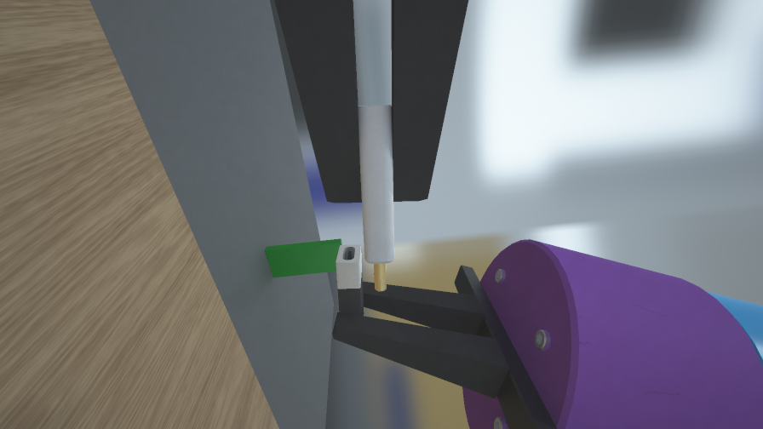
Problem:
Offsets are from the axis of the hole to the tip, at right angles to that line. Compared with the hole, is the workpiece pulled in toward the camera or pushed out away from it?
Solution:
Pulled in

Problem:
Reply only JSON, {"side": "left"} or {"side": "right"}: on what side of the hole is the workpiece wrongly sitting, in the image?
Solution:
{"side": "right"}
